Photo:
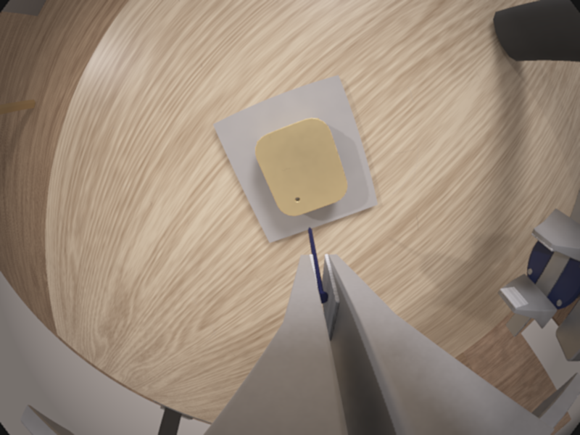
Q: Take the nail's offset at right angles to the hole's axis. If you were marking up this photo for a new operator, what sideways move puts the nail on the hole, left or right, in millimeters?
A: Left, 4.0 mm

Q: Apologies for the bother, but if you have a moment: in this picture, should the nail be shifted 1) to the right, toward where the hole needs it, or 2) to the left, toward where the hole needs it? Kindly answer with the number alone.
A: 2

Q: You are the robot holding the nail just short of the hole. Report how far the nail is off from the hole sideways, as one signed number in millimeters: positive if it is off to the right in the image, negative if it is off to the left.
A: +4.0 mm

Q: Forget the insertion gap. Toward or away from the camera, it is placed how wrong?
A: Too far away from the camera

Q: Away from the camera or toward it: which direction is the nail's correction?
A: Toward the camera.

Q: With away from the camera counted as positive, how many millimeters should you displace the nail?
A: -2.9 mm
